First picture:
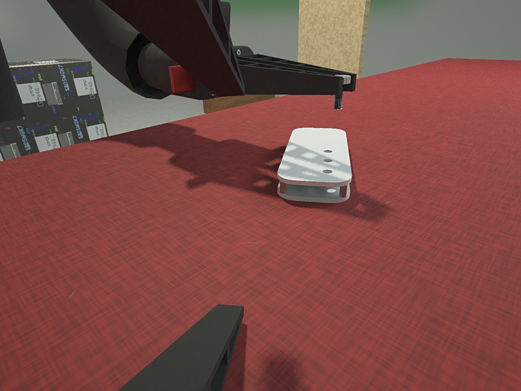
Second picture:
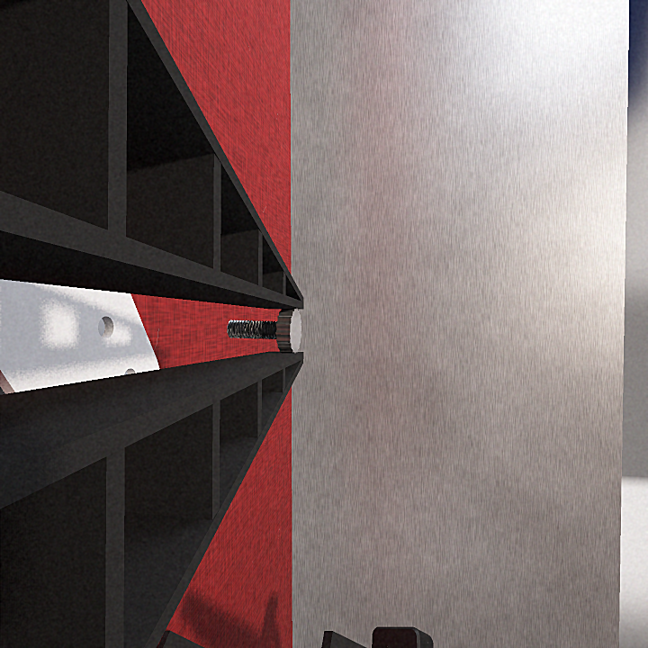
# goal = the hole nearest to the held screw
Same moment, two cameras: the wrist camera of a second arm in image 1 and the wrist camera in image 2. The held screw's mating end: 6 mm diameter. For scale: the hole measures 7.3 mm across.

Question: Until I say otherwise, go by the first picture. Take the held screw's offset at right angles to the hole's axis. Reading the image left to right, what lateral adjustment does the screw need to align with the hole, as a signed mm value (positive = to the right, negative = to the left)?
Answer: -4.3 mm

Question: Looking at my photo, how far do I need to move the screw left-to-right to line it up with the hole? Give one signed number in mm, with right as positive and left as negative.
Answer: -4.3 mm

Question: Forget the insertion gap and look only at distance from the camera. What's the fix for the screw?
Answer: Move it away from the camera.

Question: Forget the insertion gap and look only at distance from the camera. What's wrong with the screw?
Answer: Too close to the camera.
